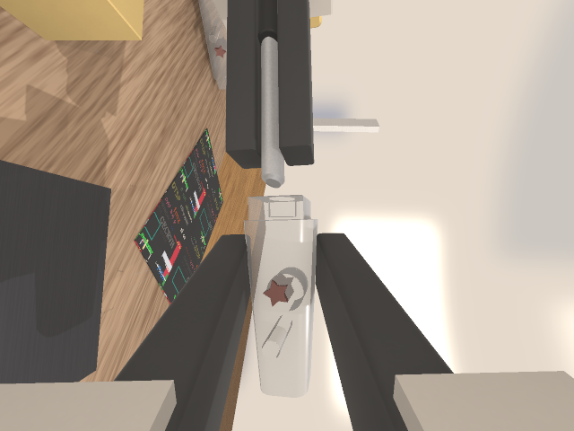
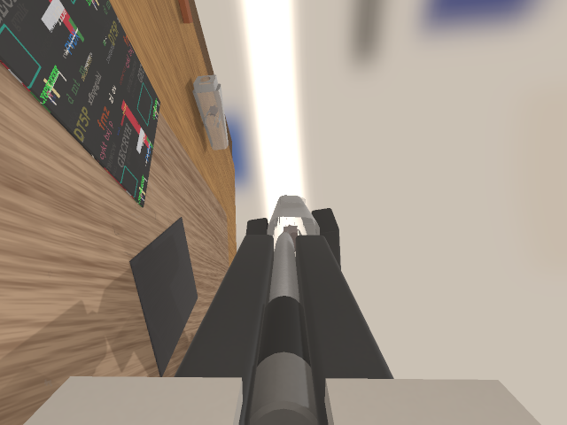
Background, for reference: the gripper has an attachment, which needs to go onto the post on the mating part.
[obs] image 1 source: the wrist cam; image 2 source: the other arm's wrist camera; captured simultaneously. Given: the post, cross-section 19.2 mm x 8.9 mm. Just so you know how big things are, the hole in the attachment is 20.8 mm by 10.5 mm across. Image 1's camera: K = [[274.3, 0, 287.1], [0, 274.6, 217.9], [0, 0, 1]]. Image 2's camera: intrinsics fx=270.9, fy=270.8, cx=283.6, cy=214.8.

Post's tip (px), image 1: x=273, y=183
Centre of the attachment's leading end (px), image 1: x=282, y=199
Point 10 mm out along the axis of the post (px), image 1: x=273, y=207

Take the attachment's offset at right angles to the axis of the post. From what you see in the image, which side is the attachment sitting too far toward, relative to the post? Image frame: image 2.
The right

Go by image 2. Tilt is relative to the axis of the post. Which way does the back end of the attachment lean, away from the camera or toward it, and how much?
Toward the camera, 6.3 degrees.
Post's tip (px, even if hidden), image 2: x=284, y=251

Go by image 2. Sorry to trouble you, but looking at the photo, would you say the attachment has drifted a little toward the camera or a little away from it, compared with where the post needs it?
away
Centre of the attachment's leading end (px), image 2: x=293, y=252
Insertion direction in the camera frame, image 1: [-0.02, -0.99, 0.13]
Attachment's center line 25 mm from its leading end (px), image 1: x=284, y=261

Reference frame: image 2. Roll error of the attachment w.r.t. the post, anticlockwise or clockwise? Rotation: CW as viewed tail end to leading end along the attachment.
Anticlockwise

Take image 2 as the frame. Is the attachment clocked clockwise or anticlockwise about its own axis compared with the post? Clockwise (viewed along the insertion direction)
Anticlockwise
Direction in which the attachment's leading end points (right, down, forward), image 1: [-0.02, -1.00, 0.02]
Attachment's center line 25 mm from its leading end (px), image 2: x=291, y=232
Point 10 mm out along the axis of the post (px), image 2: x=284, y=244
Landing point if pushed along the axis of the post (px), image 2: x=293, y=257
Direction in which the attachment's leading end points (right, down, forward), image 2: [0.00, 0.32, -0.95]
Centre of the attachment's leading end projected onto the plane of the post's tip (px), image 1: x=282, y=181

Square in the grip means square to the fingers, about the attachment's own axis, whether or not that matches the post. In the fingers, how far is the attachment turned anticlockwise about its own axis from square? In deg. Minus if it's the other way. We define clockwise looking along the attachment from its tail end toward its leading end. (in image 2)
11.3

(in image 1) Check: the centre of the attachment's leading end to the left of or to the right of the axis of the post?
Right

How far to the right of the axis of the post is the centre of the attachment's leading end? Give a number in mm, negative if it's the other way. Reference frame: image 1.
4
